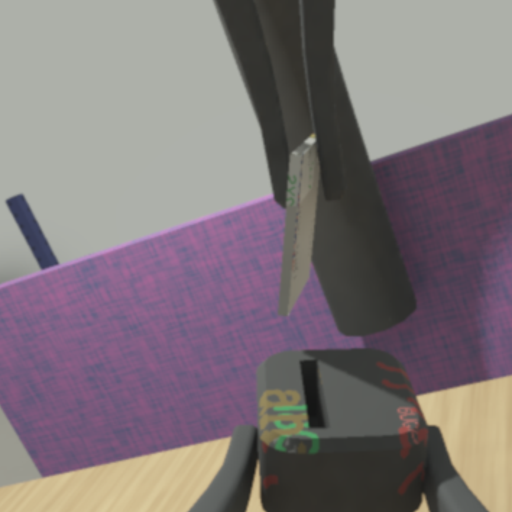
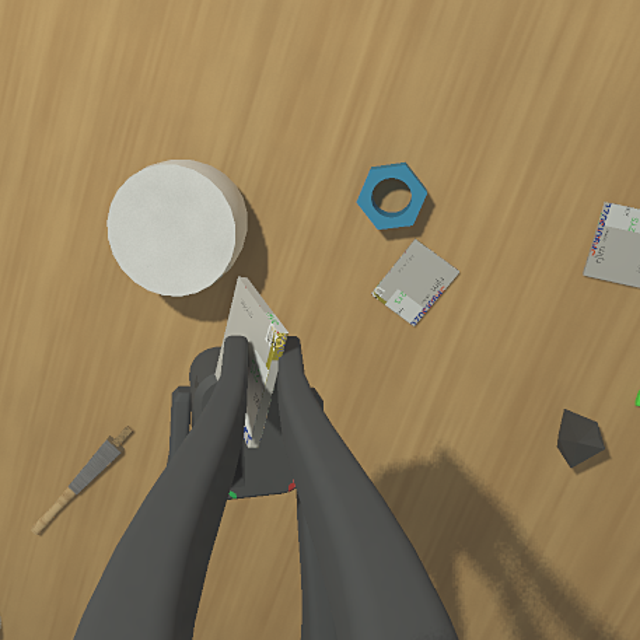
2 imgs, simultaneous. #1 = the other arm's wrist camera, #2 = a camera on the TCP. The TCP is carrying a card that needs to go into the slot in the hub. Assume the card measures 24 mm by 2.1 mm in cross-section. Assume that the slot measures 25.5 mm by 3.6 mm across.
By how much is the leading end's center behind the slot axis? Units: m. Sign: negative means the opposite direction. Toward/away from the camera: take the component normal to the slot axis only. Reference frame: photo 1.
0.0331

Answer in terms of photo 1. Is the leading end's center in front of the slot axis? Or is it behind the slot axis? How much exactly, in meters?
Behind, 0.0331 m

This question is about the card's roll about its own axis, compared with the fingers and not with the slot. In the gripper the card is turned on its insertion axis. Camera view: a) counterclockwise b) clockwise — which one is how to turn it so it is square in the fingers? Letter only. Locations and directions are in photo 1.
a

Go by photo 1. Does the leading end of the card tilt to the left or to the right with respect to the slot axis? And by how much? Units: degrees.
Left, 5.0°

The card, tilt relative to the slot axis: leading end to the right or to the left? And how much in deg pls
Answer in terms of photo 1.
Left, 5.0°

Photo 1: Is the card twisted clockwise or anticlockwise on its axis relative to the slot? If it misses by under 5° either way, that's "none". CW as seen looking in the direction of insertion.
Clockwise

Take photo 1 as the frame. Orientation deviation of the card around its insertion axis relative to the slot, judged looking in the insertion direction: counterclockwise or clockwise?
clockwise

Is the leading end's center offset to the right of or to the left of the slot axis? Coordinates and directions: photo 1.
Left

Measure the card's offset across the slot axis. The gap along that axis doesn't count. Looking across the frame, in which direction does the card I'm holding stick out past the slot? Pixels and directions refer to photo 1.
To the left.

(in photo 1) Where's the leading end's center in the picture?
(294, 295)

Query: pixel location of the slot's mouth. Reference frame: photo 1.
(313, 391)

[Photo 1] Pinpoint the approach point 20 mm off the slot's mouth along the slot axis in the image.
(314, 286)

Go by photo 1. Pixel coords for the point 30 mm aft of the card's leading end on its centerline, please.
(306, 153)

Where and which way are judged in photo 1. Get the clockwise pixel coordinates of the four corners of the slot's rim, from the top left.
(299, 360), (317, 359), (330, 428), (308, 429)

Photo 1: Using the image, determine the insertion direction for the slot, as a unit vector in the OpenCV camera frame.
[-0.02, 0.90, 0.43]

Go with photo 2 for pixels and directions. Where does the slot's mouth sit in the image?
(237, 442)

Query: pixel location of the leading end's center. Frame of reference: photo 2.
(230, 326)

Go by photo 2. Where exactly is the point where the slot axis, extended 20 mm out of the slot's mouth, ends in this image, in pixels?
(250, 490)

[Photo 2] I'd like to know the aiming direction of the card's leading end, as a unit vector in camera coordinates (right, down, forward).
[-0.25, -0.29, 0.92]

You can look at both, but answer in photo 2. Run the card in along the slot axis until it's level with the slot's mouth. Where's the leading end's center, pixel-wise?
(227, 318)

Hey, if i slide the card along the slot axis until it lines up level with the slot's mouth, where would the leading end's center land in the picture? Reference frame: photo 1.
(294, 318)

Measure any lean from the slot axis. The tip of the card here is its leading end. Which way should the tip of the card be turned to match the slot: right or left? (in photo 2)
Right

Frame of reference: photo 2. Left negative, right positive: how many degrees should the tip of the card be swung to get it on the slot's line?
4.8°

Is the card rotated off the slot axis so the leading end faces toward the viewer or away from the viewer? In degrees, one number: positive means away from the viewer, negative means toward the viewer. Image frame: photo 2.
-1.3
